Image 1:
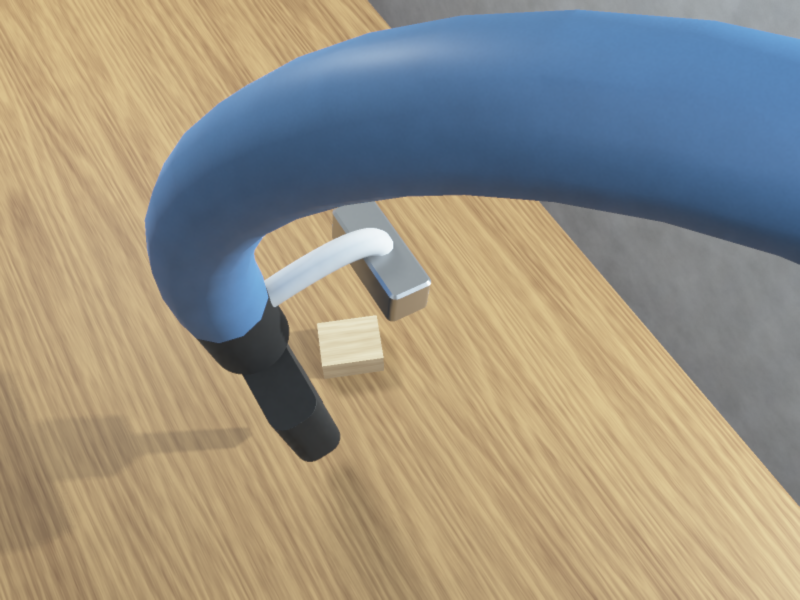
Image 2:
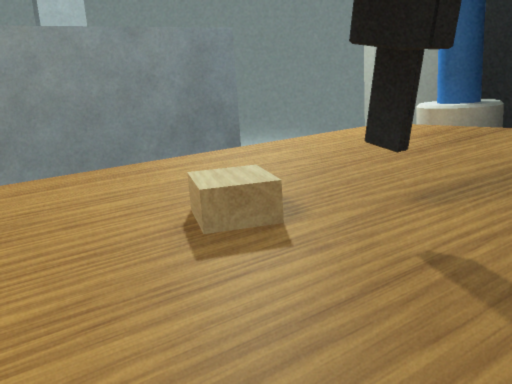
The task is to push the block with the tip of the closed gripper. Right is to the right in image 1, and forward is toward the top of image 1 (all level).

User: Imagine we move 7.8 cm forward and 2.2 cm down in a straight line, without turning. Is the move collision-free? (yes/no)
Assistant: no
